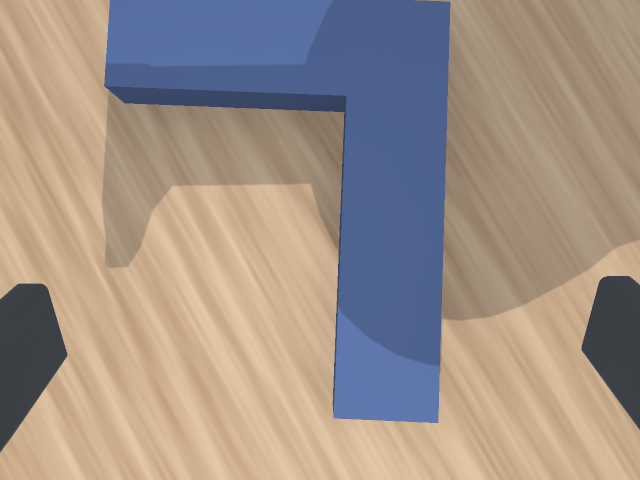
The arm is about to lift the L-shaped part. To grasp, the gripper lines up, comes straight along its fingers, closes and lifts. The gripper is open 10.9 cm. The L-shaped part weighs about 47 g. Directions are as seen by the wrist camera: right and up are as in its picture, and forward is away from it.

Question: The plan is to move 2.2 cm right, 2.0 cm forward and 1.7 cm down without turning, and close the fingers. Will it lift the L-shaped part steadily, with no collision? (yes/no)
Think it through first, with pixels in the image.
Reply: Open fingertips: (190, 379) and (637, 374)
Their height above the table: 0.9 cm
Way in: clear.
The fingers overlap it by 0.8 cm from their tips.
Width at the pads: 2.4 cm
Once gripped, the pads press on it head-on.
Weight: about 47 g
Center of mass: (331, 150)
The pads can hold that.
Answer: yes

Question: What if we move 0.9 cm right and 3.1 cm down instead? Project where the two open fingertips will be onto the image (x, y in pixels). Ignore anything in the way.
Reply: (101, 474) and (633, 468)
